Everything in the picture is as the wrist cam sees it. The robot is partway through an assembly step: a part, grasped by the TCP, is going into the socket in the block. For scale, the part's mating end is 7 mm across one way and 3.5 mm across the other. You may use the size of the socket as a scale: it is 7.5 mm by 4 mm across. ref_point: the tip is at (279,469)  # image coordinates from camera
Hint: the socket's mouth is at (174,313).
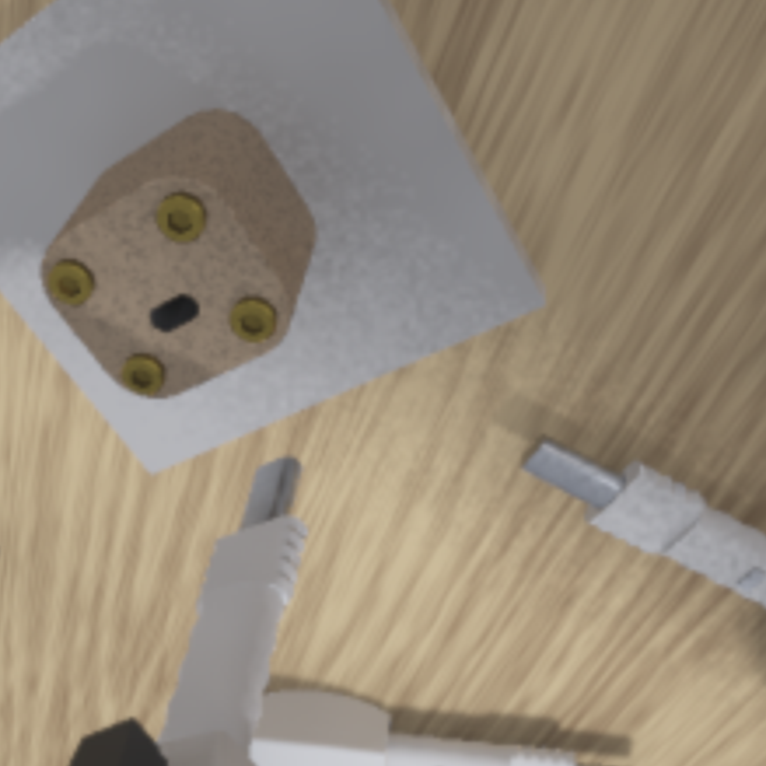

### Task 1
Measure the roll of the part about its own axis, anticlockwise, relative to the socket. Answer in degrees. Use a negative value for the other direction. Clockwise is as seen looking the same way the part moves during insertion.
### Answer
-0.9
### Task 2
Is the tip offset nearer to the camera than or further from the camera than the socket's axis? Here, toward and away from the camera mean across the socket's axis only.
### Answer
further
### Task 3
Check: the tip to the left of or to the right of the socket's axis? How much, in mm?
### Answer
20 mm right
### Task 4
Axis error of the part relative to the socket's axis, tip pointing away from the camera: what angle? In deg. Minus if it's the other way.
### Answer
0.0
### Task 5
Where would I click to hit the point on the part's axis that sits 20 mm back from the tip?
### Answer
(251,570)
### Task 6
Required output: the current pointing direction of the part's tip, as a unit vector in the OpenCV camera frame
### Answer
[0.24, -0.63, 0.74]
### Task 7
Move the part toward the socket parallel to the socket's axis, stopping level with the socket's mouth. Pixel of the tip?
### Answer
(284,450)
